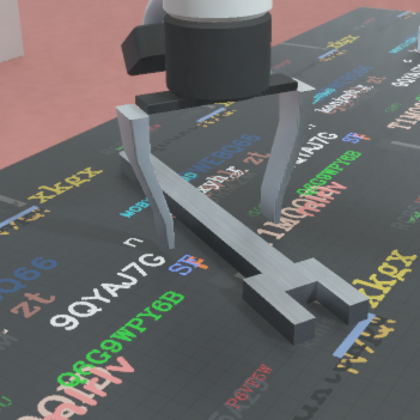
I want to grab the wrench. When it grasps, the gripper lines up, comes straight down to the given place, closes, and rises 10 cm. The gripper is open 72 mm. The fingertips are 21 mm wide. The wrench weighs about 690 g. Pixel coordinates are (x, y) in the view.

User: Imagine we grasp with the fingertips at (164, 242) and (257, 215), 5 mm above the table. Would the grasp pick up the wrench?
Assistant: Yes
